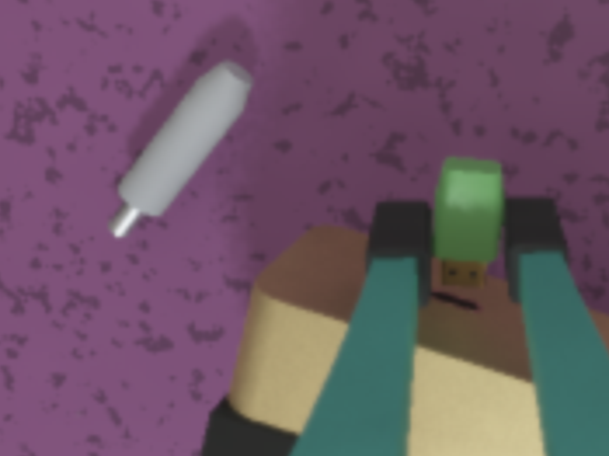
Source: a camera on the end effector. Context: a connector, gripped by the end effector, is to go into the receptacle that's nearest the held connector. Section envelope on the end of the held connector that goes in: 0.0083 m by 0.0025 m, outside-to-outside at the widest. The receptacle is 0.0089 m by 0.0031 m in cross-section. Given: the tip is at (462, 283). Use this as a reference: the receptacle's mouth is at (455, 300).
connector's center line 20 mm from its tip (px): (470, 190)
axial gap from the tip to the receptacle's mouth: 2.8 mm
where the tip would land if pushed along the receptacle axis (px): (457, 296)
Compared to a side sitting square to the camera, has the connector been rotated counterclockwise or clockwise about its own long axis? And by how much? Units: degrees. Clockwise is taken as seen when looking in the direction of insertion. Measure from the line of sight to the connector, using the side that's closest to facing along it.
Hard to tell from this view: somewhere between 22 degrees clockwise and 14 degrees counterclockwise. I'd look again from closer, or from another side.
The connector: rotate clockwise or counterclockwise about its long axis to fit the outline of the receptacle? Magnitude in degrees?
Unclear from this view: somewhere between 28 degrees clockwise and 8 degrees counterclockwise. I'd look again from closer, or from another side.
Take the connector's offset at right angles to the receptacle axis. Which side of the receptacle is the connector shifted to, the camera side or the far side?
The far side, 2.3 mm.
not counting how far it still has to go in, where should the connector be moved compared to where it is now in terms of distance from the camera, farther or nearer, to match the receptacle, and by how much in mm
nearer, 2.3 mm
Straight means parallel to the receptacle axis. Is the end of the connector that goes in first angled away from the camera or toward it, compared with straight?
away
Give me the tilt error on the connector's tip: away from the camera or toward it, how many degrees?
Away from the camera, 15°
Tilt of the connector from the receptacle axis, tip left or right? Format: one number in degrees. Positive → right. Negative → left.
10
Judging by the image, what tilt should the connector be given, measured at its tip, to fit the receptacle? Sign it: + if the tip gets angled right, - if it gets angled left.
-10°
